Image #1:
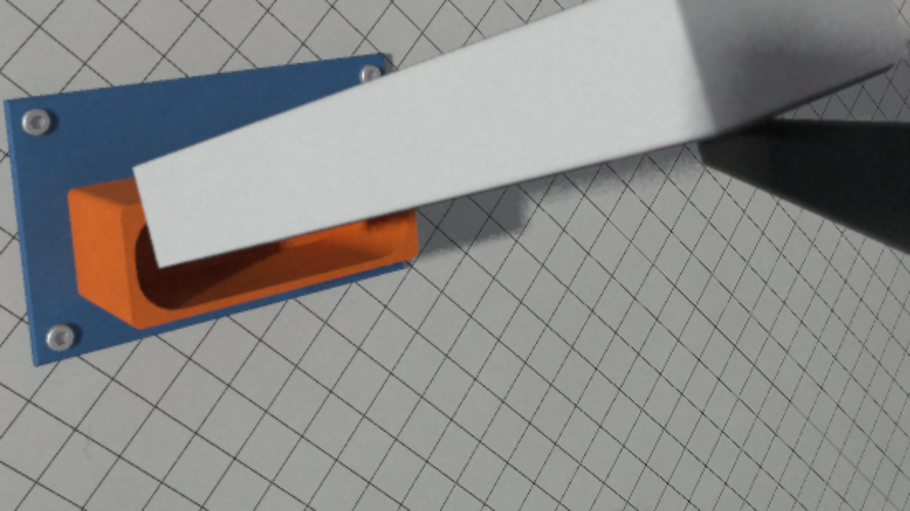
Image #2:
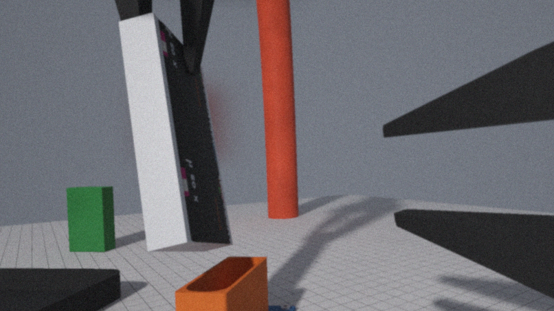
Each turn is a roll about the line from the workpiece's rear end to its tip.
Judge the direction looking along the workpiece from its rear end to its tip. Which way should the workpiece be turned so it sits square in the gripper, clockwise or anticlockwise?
anticlockwise
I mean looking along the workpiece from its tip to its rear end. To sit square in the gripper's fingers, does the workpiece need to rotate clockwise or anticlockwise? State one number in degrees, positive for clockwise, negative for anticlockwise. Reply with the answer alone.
3
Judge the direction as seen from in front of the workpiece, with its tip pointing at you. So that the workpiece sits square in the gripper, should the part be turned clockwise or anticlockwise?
clockwise
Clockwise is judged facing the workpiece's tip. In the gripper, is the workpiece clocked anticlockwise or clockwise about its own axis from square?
anticlockwise
